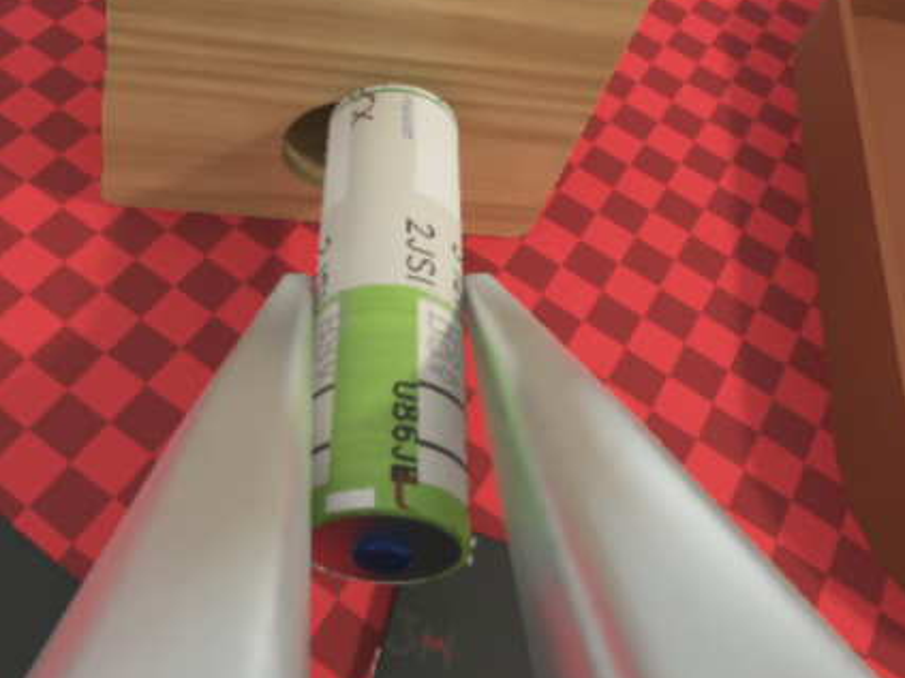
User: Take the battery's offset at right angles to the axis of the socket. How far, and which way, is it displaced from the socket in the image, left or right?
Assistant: 7.6 mm right
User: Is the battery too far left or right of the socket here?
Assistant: right
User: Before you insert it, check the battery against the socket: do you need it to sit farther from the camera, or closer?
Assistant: Farther
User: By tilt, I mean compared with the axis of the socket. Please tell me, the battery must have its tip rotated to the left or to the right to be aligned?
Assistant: To the left.
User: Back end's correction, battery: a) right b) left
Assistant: a
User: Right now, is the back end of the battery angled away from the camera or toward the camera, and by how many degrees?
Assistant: Toward the camera, 2 degrees
